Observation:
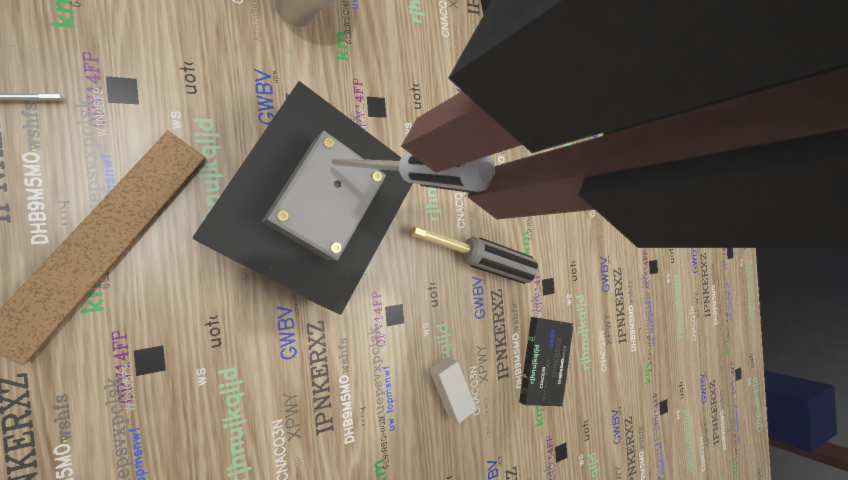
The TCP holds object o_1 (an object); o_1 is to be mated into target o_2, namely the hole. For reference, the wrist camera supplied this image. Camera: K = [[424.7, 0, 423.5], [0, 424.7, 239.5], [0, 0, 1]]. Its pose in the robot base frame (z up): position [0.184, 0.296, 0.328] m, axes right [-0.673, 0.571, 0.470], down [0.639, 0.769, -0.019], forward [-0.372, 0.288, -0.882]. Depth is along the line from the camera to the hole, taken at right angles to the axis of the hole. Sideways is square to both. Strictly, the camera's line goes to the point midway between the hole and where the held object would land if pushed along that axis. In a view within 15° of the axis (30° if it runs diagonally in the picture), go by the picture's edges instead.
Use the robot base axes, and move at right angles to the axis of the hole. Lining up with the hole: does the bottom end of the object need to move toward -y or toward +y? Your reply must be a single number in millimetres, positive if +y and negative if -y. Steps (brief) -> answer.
Move toward the bottom of the picture ≈ 11.3 mm, along [0.15, 0.99, 0.00]
Move further from the camera ≈ 1.4 mm, along [-0.99, 0.15, 0.00]
y: 11.3 × 0.99 + 1.4 × 0.15 = 11.4 mm
Answer: 11.4
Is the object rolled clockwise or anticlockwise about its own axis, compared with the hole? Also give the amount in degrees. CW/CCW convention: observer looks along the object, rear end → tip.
Can't tell exactly from this view: somewhere between 17° clockwise and 20° anticlockwise. A closer look or another angle would help.
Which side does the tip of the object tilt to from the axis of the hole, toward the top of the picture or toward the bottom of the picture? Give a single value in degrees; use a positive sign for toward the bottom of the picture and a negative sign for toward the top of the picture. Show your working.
Tip at (334, 161)
50 mm back along its center line: (376, 164)
If it were straight, that would be at (368, 140)
The difference has a component of 24.9 px toward the bottom of the picture
At about 2.39 px/mm, that's 24.9 / 2.39 = 10.4 mm
Its rear end leans asin(10.4 / 50) = 12° that way, so its tip points toward the top of the picture
Answer: -12
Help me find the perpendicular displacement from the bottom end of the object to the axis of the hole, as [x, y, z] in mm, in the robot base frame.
[0.3, 11.4, 0.0]
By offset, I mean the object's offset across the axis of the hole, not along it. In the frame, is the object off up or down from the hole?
up
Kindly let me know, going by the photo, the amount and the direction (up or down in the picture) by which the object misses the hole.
Up, 11.3 mm
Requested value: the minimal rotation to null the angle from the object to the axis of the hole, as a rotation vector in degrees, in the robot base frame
[12, -4, 0]
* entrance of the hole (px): (337, 184)
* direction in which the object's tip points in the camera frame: [-0.53, -0.18, 0.83]
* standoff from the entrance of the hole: 18.9 mm
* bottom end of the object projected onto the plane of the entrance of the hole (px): (325, 167)
